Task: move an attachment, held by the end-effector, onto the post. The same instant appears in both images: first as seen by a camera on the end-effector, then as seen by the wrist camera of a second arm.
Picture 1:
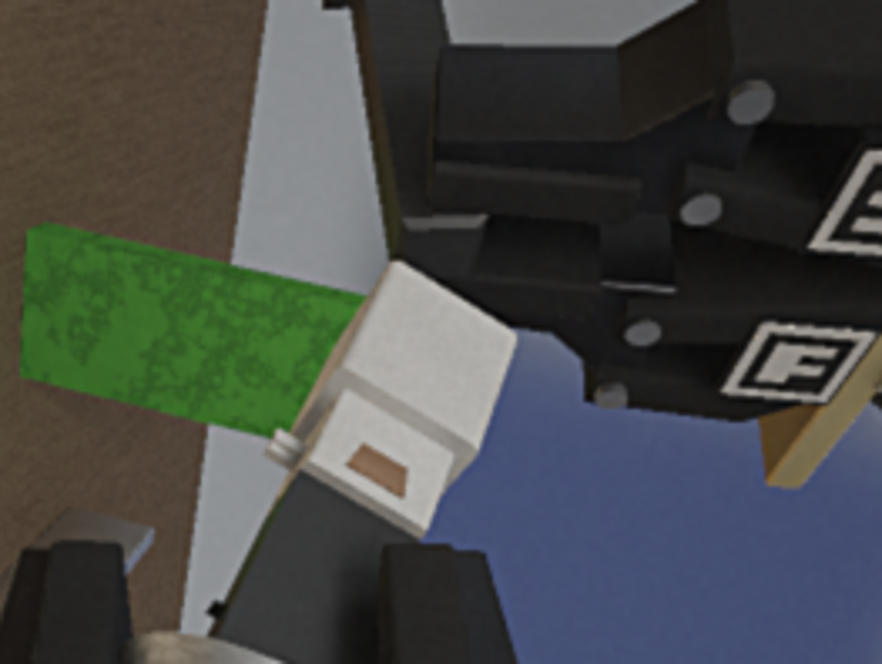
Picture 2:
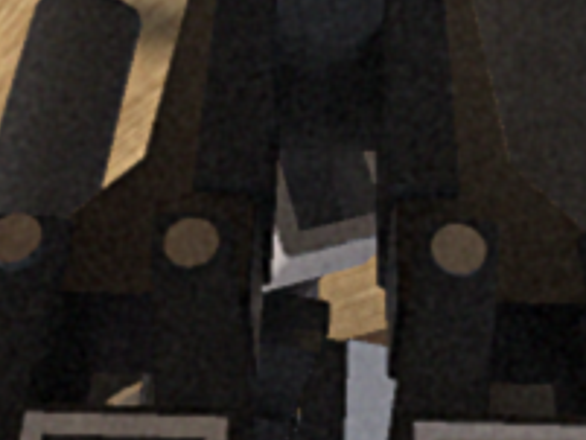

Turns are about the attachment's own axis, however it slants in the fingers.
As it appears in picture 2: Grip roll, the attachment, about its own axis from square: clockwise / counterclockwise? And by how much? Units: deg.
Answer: 22.9° counterclockwise
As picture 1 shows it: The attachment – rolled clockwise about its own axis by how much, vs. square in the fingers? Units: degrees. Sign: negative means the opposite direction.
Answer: 22.9
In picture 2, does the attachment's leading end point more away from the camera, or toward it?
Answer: Toward
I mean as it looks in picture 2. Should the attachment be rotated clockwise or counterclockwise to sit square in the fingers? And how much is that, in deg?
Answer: 22.9° clockwise
